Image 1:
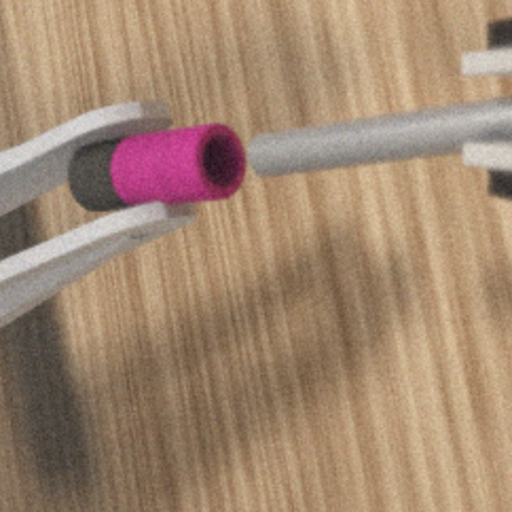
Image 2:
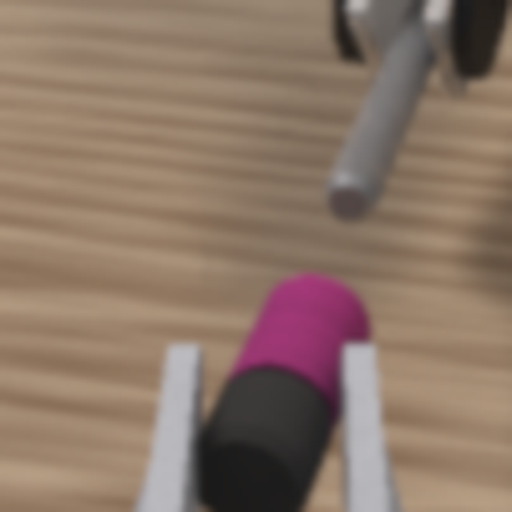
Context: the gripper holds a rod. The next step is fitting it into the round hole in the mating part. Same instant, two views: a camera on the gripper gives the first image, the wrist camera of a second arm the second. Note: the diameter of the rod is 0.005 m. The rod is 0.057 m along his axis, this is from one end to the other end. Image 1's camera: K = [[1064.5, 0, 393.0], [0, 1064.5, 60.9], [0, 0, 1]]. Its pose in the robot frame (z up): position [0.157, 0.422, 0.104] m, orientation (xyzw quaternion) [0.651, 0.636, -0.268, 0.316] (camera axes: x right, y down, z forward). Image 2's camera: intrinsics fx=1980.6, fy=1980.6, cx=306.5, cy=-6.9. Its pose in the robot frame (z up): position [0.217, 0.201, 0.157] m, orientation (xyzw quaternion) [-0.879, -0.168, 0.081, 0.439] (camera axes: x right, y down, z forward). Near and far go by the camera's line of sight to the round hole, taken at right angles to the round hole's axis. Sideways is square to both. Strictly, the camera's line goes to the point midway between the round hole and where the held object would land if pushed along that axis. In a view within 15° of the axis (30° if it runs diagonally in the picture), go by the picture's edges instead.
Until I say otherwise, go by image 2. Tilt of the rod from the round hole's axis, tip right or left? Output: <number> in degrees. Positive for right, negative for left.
+1

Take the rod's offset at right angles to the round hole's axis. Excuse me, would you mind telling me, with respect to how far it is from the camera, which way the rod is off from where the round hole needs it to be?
Too near the camera

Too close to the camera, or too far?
Too close.
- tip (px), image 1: (258,156)
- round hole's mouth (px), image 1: (221,160)
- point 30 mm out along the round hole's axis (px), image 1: (427,135)
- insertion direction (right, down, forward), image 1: [-0.82, 0.14, 0.55]
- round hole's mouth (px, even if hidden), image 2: (317,321)
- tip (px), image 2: (347,203)
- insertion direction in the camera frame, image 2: [-0.23, 0.35, -0.91]
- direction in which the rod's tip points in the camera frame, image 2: [-0.22, 0.35, -0.91]
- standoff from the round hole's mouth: 11 mm
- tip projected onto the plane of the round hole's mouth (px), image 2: (320,262)
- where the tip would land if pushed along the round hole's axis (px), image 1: (188,164)
